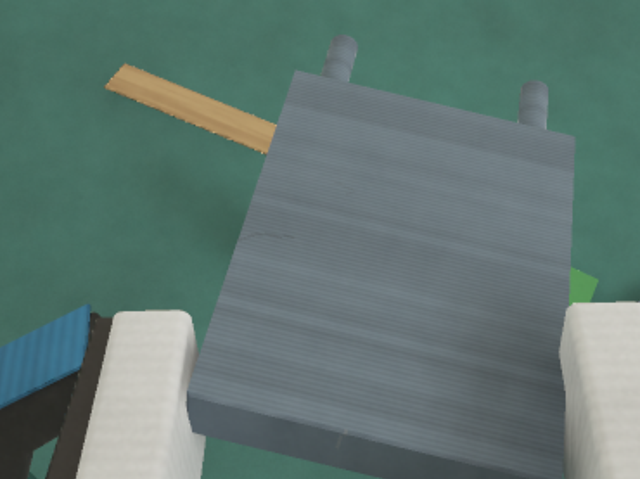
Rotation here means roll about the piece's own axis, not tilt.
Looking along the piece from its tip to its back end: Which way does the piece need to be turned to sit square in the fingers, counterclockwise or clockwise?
Clockwise
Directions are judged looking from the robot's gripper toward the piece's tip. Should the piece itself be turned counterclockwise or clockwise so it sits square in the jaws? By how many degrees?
Counterclockwise, 11°
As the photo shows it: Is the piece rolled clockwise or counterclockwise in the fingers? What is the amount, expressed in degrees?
Clockwise, 11°
